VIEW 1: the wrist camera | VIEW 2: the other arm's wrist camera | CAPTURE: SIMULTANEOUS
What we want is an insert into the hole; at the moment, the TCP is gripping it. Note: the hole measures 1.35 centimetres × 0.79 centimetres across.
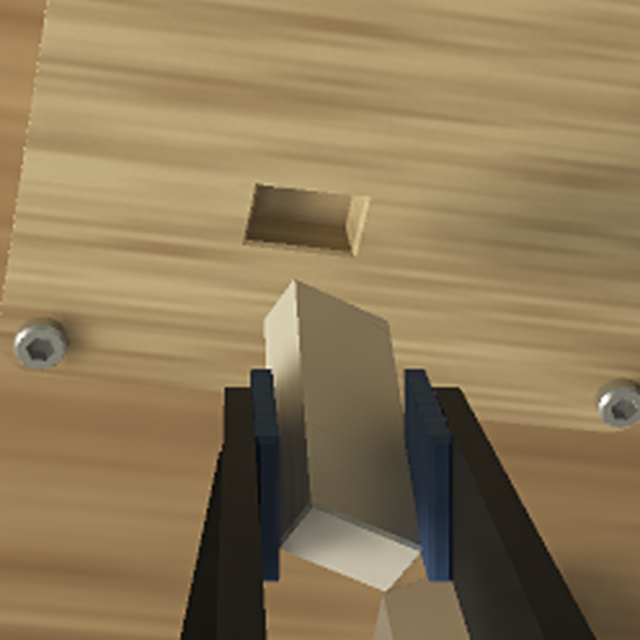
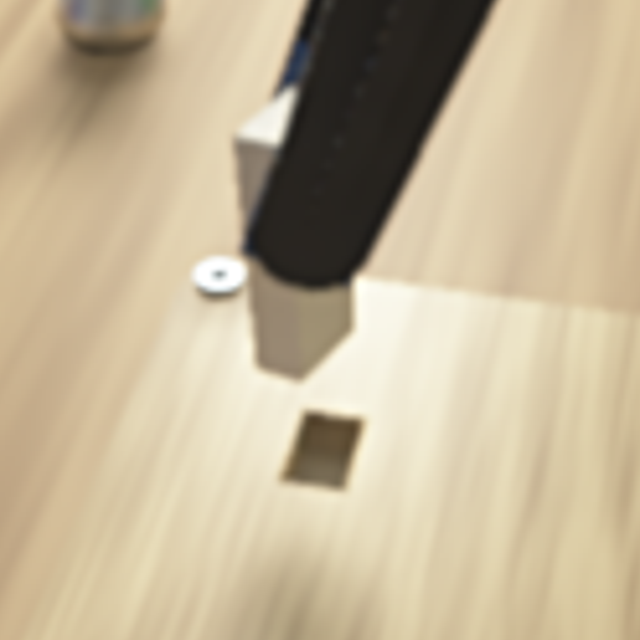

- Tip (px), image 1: (326, 318)
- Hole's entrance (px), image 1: (306, 220)
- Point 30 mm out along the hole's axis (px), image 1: (345, 387)
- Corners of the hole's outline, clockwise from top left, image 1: (258, 186), (366, 199), (352, 254), (247, 242)
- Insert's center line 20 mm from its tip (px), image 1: (340, 461)
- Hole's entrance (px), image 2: (324, 449)
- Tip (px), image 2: (306, 352)
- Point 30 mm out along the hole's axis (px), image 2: (333, 247)
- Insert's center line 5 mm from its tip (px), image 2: (303, 316)
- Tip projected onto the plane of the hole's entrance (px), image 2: (303, 449)
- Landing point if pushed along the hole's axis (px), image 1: (308, 238)

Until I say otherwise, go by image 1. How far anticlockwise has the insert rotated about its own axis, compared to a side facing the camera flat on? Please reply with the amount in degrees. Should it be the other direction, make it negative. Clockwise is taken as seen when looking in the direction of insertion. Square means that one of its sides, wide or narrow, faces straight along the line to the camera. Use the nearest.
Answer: -36

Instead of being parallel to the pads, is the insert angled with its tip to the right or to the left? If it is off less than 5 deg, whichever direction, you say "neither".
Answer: neither

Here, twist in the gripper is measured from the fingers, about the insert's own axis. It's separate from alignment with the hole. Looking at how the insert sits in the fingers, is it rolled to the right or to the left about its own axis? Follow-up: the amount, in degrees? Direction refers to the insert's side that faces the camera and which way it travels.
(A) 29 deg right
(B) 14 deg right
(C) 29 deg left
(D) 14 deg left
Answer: A

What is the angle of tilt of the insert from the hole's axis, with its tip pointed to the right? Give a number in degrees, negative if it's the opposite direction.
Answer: 5

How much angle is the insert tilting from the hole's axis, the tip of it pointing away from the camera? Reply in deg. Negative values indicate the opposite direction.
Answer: -4

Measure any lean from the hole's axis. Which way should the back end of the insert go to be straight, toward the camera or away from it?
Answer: Toward the camera, by 4°.

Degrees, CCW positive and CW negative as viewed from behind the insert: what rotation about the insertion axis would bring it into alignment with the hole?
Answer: 19°

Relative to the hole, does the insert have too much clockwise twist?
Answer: Yes.

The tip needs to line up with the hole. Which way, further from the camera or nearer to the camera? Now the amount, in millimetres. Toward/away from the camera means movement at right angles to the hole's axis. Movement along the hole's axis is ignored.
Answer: 2.6 mm nearer

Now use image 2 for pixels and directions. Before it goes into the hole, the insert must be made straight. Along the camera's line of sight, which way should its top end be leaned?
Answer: Toward the camera

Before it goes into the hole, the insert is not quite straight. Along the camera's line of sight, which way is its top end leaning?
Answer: Away from the camera
